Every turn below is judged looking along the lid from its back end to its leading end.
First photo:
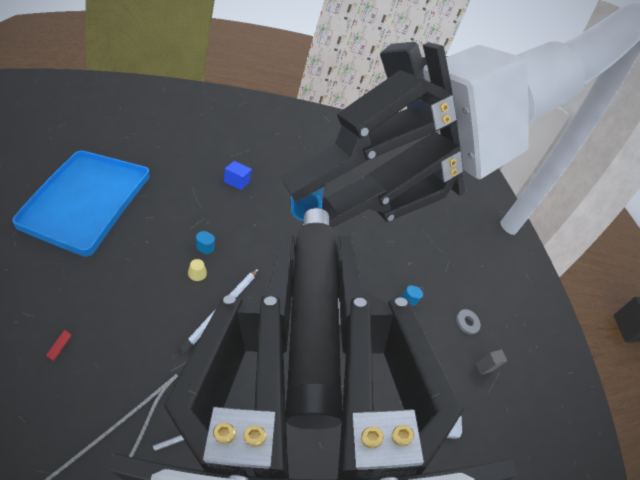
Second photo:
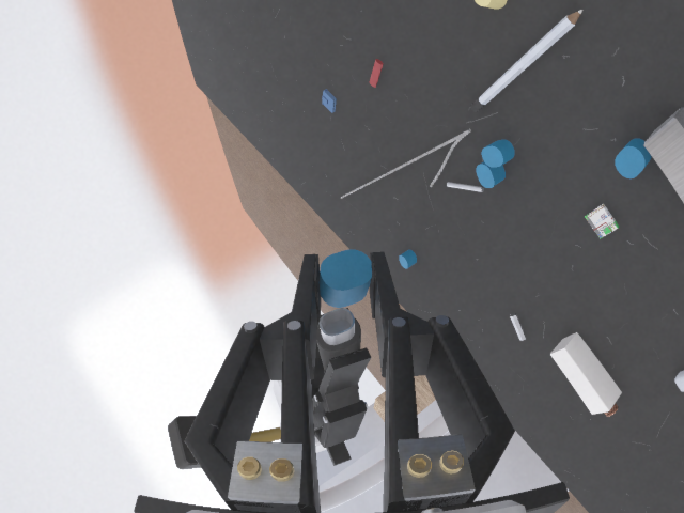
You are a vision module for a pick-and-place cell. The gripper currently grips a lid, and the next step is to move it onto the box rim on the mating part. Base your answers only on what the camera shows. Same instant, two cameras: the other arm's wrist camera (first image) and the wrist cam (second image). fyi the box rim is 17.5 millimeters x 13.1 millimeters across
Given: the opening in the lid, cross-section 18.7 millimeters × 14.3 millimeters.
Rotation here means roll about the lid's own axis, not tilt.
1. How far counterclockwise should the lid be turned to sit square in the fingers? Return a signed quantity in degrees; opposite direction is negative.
-21.4

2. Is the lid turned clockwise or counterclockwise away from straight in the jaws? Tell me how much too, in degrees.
Counterclockwise, 21.4 deg

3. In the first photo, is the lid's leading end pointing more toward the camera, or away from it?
Toward
